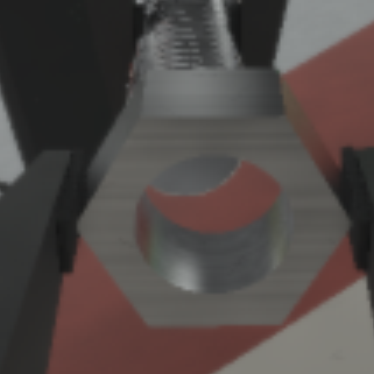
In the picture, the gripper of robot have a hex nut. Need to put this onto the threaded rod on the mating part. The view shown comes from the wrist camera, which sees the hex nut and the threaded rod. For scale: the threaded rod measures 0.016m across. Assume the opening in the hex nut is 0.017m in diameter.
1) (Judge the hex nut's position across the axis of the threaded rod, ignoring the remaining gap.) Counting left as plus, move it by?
4 mm
